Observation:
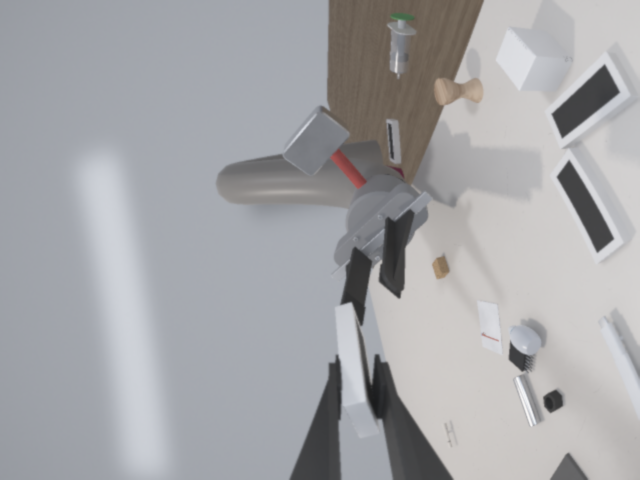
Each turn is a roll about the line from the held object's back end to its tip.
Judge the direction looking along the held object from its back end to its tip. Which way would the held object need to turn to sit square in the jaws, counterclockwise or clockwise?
Clockwise

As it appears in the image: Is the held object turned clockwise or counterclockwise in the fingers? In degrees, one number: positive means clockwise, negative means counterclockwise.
-18.9

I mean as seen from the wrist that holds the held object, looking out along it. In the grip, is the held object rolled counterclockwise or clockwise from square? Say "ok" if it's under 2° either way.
Counterclockwise
